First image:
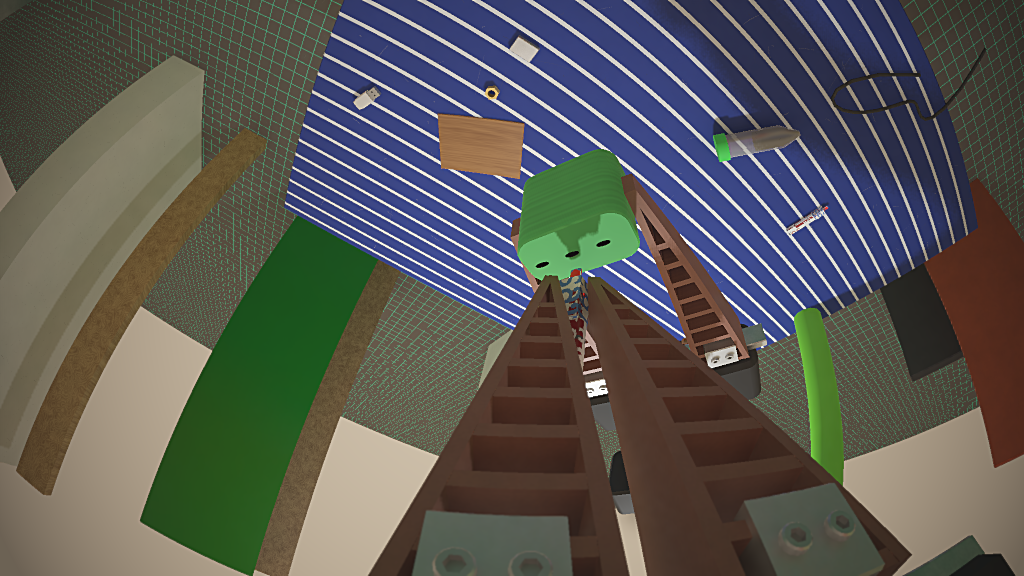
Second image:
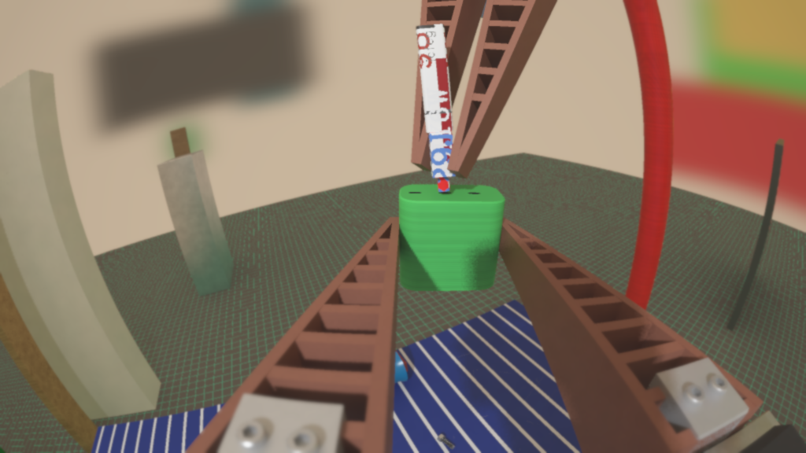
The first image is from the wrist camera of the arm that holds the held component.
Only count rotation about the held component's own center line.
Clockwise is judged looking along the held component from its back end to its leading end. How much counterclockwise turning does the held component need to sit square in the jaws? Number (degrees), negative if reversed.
-32
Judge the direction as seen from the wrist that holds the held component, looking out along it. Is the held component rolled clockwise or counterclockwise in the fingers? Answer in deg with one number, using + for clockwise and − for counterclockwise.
-32
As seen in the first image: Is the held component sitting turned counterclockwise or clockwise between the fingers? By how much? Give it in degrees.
counterclockwise, 32°
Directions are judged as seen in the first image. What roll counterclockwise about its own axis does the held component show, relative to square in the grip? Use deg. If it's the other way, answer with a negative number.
32
